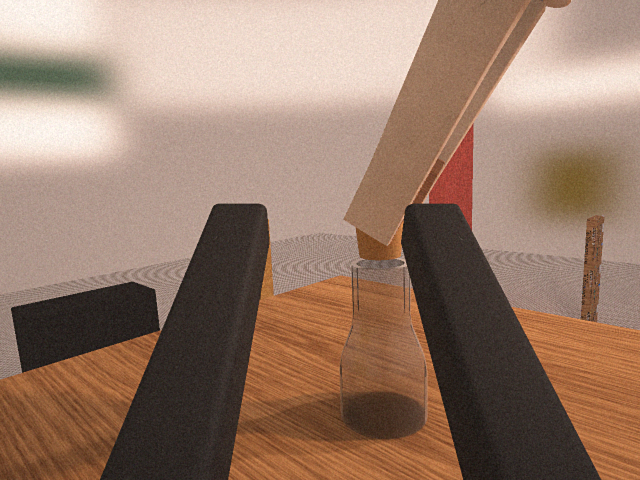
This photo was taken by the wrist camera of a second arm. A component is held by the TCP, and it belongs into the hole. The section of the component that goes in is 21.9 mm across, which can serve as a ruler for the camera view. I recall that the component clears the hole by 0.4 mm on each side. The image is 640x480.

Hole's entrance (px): (380, 263)
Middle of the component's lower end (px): (380, 255)
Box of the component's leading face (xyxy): [359, 252, 400, 260]
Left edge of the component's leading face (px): (359, 256)
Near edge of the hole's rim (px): (380, 268)
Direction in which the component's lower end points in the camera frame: [0.05, 0.98, 0.17]
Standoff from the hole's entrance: 3.4 mm
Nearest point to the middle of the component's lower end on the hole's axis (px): (380, 256)
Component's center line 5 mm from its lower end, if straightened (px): (379, 245)
